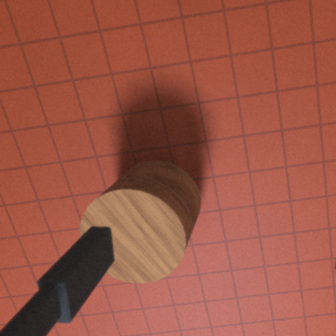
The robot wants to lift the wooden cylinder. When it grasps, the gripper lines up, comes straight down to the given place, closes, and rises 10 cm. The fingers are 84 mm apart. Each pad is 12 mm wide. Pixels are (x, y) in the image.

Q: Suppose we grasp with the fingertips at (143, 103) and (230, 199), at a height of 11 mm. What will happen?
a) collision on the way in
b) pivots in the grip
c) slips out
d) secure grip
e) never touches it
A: e
